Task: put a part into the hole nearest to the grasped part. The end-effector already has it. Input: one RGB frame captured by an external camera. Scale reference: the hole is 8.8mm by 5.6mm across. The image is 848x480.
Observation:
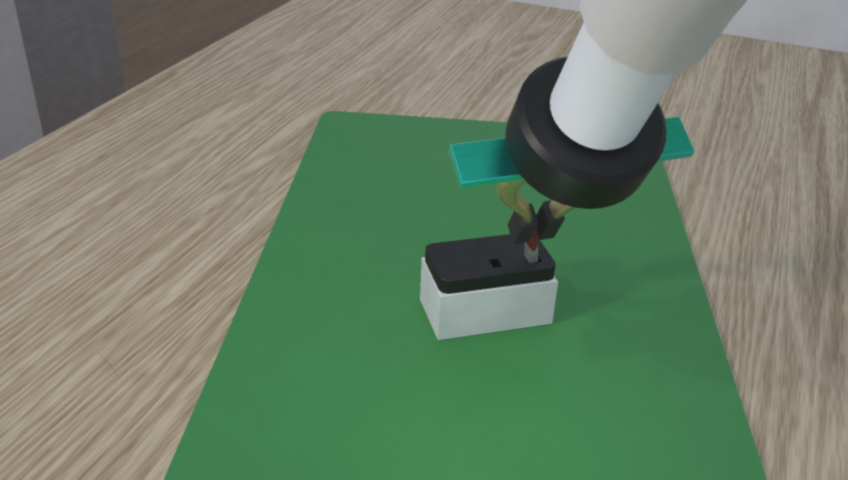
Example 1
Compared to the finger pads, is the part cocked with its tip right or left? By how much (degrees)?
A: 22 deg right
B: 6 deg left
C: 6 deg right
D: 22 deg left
C
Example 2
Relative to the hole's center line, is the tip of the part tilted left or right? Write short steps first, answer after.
Tip at (531, 258)
10 mm back along its center line: (530, 244)
If it were straight, that would be at (533, 244)
The difference has a component of 2.1 px left
At about 1.73 px/mm, that's 2.1 / 1.73 = 1.2 mm
Its upper end leans asin(1.2 / 10) = 7° that way, so its tip points right
So: right
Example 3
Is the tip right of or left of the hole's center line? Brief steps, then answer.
Tip at (531, 258), hole at (534, 258)
Gap along the axis ≈ 0.5 mm
Pushed straight in, it lands at (531, 259)
Its miss has a component of 3.3 px left
Scale that way ≈ 1.71 px/mm
Offset = 3.3 / 1.71 = 1.9 mm
So: left
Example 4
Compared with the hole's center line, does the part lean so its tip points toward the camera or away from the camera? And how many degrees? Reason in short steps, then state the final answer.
Tip at (531, 258)
10 mm back along its center line: (530, 244)
If it were straight, that would be at (533, 244)
The difference has a component of 0.6 px toward the camera
At about 0.92 px/mm, that's 0.6 / 0.92 = 0.7 mm
Its upper end leans asin(0.7 / 10) = 4° that way, so its tip points away from the camera
So: away, 4 deg
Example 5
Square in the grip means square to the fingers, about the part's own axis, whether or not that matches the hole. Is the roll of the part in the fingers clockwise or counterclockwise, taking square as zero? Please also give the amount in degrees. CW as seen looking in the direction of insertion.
Unclear from this view: somewhere between 22 deg clockwise and 9 deg counterclockwise. A closer look or another angle would help.
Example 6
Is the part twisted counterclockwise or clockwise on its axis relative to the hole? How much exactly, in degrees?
Hard to tell from this view: somewhere between 20 deg clockwise and 11 deg counterclockwise. I'd look again from closer, or from another side.
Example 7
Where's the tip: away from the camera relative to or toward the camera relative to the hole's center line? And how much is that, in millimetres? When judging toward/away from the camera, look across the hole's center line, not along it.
toward, 1.8 mm
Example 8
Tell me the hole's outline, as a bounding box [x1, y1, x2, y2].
[527, 253, 542, 262]
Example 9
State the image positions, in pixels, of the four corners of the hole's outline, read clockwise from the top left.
(527, 254), (536, 253), (542, 261), (533, 262)
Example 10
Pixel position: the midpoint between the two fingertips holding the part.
(530, 231)
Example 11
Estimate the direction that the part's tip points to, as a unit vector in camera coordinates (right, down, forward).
[0.09, 0.82, 0.56]
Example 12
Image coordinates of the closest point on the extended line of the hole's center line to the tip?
(534, 257)
